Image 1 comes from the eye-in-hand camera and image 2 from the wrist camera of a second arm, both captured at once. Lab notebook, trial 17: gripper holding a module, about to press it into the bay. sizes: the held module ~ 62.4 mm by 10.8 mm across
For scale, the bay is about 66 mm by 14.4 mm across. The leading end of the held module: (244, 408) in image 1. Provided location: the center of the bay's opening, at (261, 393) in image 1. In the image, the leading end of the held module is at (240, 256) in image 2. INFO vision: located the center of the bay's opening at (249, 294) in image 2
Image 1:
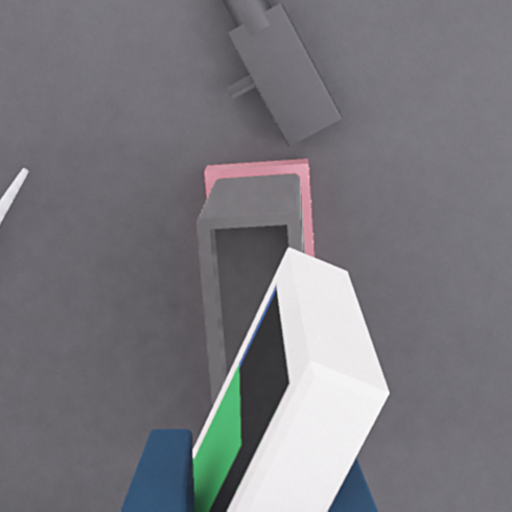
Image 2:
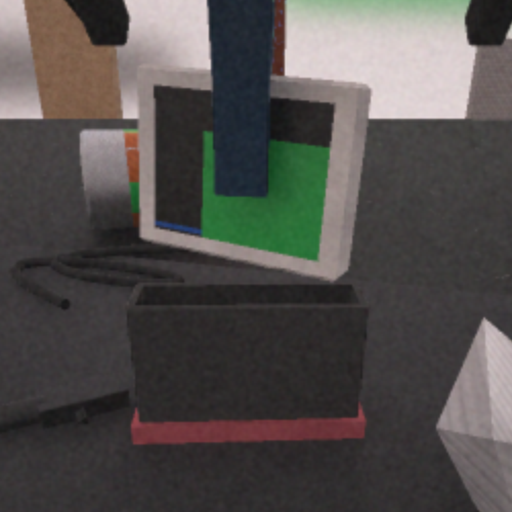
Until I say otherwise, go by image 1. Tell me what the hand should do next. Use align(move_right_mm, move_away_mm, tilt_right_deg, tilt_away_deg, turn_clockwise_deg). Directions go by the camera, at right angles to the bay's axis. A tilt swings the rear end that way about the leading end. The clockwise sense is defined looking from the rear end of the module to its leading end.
align(2.7, 2.1, -4, -3, -28)
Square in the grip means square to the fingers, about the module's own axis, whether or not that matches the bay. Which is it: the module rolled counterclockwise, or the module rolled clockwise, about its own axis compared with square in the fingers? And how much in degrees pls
clockwise, 25°
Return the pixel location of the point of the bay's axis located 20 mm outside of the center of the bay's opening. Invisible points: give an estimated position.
(256, 438)
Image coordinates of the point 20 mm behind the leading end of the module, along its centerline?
(246, 465)
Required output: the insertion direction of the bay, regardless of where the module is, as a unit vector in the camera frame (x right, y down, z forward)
[0.15, -0.21, 0.97]
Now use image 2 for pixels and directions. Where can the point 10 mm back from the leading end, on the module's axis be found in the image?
(242, 222)
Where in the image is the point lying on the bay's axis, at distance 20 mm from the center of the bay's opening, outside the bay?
(249, 231)
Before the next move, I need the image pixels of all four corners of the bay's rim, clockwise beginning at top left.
(143, 285), (352, 284), (360, 303), (134, 305)
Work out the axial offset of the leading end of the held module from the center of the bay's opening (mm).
13.1 mm
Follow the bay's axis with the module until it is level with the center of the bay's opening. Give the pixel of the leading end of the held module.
(240, 297)
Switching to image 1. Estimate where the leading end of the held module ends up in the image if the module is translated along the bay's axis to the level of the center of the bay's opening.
(248, 381)
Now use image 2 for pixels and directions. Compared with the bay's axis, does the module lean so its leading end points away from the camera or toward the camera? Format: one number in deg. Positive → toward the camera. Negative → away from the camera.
4
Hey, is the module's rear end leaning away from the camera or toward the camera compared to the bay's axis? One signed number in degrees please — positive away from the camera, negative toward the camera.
4
